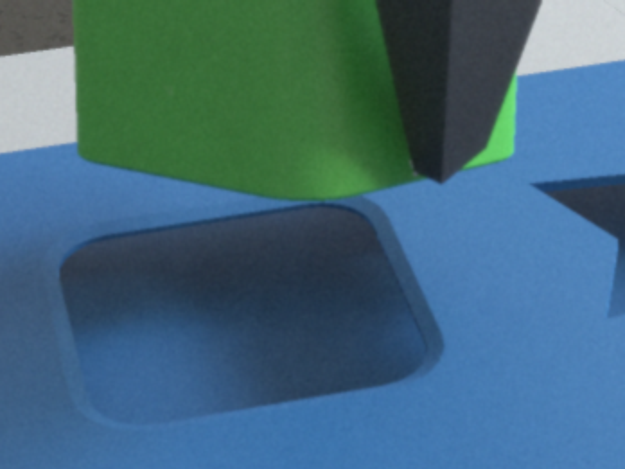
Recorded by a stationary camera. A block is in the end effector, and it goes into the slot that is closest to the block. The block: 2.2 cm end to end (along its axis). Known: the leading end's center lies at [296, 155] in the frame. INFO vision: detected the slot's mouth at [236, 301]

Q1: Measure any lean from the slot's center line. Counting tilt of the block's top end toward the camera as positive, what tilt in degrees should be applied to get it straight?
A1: 20°

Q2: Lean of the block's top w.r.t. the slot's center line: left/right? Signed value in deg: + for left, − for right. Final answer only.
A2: -4

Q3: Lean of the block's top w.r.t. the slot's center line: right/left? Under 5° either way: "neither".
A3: neither

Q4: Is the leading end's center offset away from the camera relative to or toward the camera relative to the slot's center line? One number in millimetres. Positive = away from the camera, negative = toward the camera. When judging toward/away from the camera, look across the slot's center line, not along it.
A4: 0.9

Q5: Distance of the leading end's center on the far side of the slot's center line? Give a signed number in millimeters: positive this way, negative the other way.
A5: 0.9
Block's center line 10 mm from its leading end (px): [296, 70]
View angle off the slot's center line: 55°
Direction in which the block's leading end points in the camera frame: [-0.01, 0.93, 0.36]
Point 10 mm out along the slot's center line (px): [231, 233]
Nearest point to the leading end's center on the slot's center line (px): [225, 164]
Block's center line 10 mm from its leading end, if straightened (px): [291, 80]
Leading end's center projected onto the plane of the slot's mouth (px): [303, 293]
